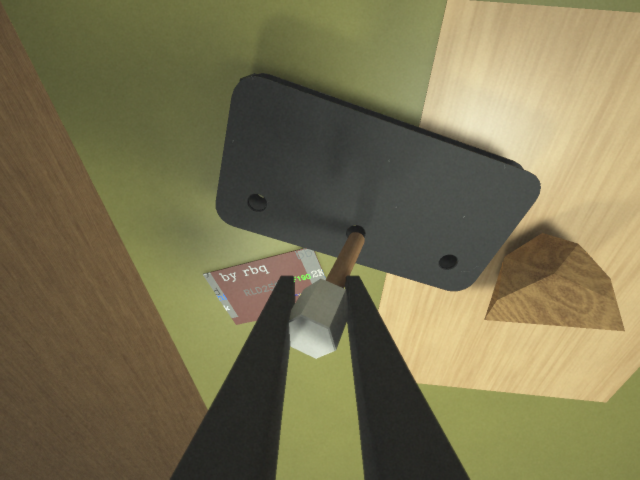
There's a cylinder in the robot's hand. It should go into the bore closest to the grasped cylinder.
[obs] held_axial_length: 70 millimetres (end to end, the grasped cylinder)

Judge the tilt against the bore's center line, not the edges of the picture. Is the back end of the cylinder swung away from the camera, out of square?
No

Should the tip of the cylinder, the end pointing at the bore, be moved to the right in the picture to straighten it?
No

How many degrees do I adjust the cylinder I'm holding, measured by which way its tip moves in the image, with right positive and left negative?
-15.1°

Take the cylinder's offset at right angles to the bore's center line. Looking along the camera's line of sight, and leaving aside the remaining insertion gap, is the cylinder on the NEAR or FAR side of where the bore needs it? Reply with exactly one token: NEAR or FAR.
NEAR

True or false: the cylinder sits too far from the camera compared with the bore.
False

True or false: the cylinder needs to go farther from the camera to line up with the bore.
True
